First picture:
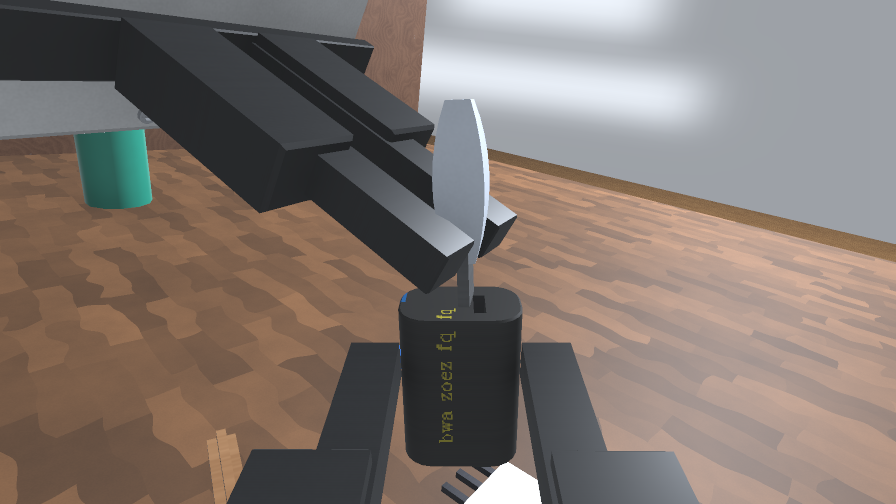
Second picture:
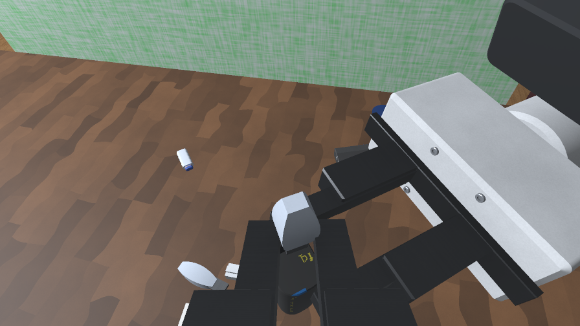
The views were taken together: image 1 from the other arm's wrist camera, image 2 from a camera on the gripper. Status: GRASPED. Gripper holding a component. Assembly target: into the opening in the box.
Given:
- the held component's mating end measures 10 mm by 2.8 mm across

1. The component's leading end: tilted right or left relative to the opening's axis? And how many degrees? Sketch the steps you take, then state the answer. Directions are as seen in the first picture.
Leading end at (466, 299)
30 mm back along its center line: (462, 181)
If it were straight, that would be at (466, 182)
The difference has a component of 4.2 px left
At about 4.29 px/mm, that's 4.2 / 4.29 = 1.0 mm
Its back end leans asin(1.0 / 30) = 2° that way, so its leading end points right
Answer: Right, 2 deg

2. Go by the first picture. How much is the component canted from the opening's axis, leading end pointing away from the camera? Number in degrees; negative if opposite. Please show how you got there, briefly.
Leading end at (466, 299)
30 mm back along its center line: (462, 181)
If it were straight, that would be at (466, 182)
The difference has a component of 1.4 px farther from the camera
At about 0.93 px/mm, that's 1.4 / 0.93 = 1.5 mm
Its back end leans asin(1.5 / 30) = 3° that way, so its leading end points closer to the camera
Answer: -3

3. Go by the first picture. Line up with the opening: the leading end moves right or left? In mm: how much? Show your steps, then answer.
Leading end at (466, 299), opening at (479, 304)
Gap along the axis ≈ 2.6 mm
Pushed straight in, it lands at (466, 309)
Its miss has a component of 13.0 px left
Scale that way ≈ 3.89 px/mm
Offset = 13.0 / 3.89 = 3.3 mm
Answer: Right, 3.3 mm

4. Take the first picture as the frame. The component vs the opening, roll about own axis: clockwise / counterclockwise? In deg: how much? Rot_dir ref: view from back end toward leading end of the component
Clockwise, 8 deg

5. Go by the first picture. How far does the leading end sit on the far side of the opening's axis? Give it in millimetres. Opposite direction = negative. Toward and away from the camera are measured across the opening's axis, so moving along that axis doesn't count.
-3.1

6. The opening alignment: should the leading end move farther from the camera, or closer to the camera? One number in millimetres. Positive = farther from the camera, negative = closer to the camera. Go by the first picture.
3.1

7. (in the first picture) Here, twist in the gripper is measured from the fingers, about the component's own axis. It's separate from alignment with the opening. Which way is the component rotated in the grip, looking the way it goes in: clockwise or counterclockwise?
counterclockwise

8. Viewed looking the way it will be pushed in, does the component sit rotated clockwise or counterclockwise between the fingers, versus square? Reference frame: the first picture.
counterclockwise
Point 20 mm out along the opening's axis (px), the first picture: (480, 230)
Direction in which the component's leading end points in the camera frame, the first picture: [0.04, 0.95, 0.30]
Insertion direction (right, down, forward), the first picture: [0.01, 0.94, 0.35]
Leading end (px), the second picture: (296, 248)
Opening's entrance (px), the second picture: (286, 246)
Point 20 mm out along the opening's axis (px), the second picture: (286, 229)
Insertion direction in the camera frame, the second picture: [-0.01, 0.57, 0.82]
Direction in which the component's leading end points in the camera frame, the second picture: [0.02, 0.52, 0.85]
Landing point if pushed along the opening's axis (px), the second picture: (296, 250)

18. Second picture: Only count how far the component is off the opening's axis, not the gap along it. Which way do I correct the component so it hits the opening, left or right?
left

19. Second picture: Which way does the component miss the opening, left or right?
right
